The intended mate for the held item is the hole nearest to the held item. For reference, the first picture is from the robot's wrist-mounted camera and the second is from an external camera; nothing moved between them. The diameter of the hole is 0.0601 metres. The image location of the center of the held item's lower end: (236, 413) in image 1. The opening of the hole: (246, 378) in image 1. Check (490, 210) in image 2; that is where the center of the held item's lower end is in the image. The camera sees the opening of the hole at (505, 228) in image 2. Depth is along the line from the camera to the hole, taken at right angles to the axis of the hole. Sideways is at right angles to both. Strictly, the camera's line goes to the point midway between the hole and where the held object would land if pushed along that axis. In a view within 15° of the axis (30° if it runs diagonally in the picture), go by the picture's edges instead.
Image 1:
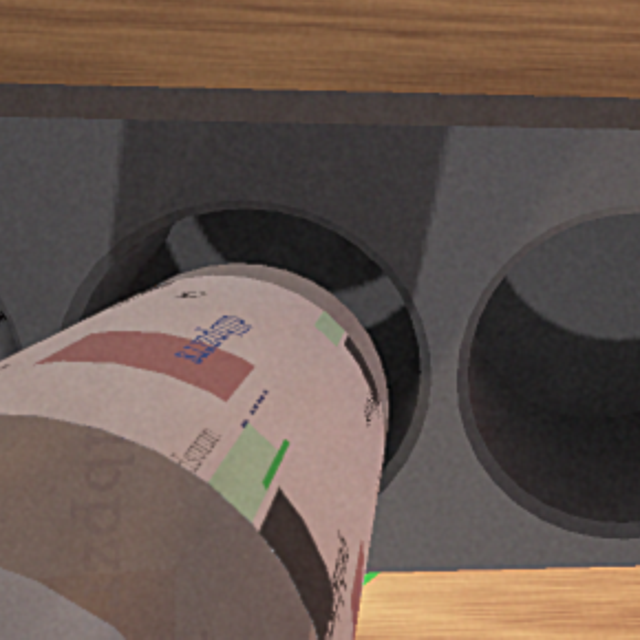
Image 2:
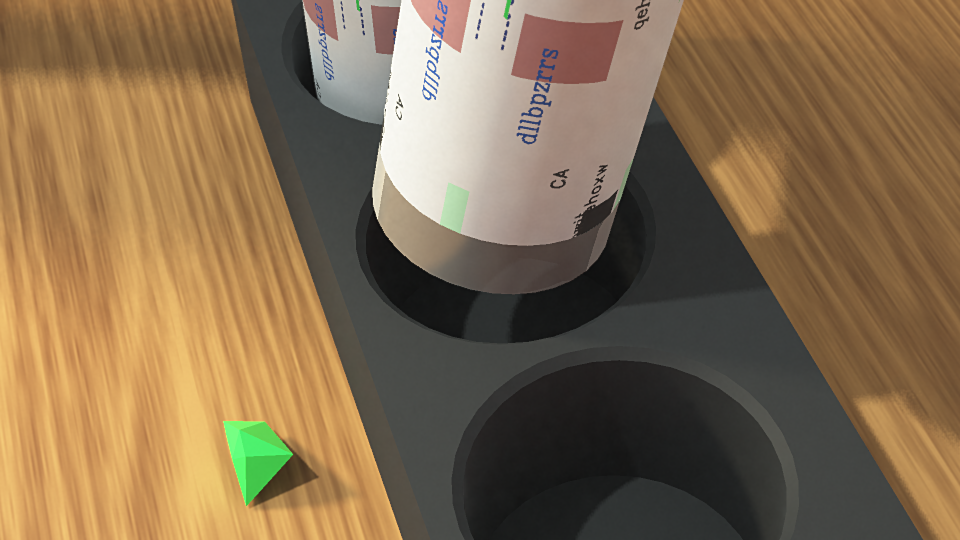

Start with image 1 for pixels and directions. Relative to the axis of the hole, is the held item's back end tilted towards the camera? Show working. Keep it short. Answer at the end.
If it were straight, the held item would be seen about 30° from end-on
It's seen about 19° from end-on
Its back end leans 30 - 19 = 11° towards the camera, so its leading end points away from the camera
So: Yes
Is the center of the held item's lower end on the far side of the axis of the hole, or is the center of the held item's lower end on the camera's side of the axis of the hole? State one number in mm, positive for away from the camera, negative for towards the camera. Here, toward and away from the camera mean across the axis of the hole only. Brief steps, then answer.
Image 1: leading end at (236, 413), hole at (246, 378)
Image 2: leading end at (490, 210), hole at (505, 228)
Let g be the gap along the axis, d the offset away from image 1's camera, and s the offset to the right in image 1
s ≈ 1.4 mm
In image 1 it looks 5.5 mm out along the axis: 0.47 g + 0.88 d - 0.01 s = 5.5
In image 2 it looks 3.9 mm out along the axis: 0.69 g + 0.14 d - 0.71 s = 3.9
Solving: g = 6.5 mm, d = 2.8 mm
So: 2.8
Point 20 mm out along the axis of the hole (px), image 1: (212, 437)
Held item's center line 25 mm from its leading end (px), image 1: (196, 466)
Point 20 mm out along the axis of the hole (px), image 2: (502, 161)
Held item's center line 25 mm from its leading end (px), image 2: (511, 122)
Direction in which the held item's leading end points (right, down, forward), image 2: [-0.16, 0.67, 0.72]
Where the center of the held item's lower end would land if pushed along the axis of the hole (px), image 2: (491, 231)
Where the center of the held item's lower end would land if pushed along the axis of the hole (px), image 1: (246, 395)
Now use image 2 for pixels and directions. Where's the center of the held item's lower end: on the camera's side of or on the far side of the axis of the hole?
Camera's side
